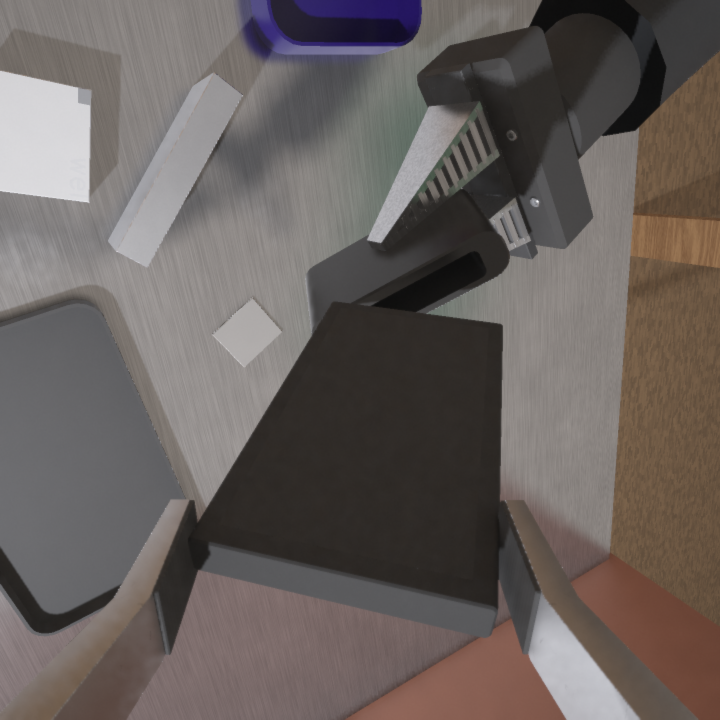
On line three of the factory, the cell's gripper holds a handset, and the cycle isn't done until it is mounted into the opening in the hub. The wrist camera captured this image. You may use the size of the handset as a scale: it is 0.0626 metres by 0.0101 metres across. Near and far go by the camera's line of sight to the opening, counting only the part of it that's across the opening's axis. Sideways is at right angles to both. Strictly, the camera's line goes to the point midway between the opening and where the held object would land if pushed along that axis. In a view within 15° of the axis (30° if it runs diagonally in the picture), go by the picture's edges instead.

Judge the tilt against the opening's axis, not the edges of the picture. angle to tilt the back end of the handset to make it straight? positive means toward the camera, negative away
-13°

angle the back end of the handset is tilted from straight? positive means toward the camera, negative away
+13°

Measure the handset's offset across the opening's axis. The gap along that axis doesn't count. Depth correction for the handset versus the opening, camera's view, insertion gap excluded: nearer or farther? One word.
farther

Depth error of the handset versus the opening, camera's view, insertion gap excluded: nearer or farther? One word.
nearer

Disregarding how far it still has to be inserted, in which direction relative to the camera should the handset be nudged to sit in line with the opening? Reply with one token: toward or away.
away

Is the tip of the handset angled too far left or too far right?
Too far right

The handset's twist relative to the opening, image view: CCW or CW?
CW

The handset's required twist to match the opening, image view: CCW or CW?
CCW
